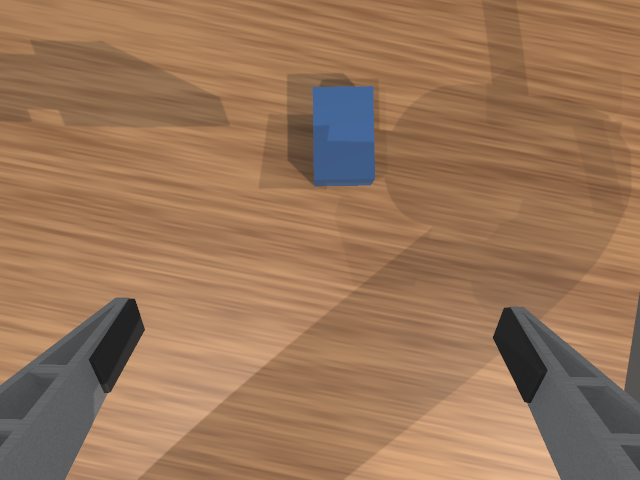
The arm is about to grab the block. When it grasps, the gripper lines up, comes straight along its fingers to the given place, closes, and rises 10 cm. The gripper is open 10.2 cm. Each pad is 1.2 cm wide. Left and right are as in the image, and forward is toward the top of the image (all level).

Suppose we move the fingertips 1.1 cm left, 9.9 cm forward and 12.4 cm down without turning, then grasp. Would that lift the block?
Yes.

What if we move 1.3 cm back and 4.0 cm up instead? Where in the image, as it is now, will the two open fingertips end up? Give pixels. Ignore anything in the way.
(30, 422) and (606, 436)

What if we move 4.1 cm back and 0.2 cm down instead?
(140, 456) and (497, 464)

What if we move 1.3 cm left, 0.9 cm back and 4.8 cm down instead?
(164, 317) and (412, 323)

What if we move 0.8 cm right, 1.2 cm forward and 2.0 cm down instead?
(193, 268) and (493, 275)

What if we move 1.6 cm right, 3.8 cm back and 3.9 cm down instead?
(227, 397) and (492, 403)

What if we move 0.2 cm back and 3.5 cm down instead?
(185, 306) and (453, 312)

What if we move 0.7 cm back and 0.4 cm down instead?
(146, 335) and (491, 343)

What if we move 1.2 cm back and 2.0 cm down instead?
(168, 340) and (470, 347)
